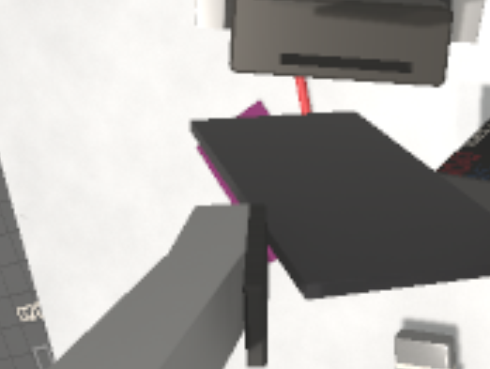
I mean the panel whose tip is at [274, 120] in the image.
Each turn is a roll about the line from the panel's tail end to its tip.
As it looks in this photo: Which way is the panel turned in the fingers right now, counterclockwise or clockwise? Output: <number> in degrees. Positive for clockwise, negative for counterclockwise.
5
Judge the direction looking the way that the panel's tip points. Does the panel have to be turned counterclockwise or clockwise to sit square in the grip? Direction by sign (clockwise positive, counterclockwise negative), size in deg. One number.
-5
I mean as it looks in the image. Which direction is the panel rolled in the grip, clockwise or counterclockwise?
Clockwise
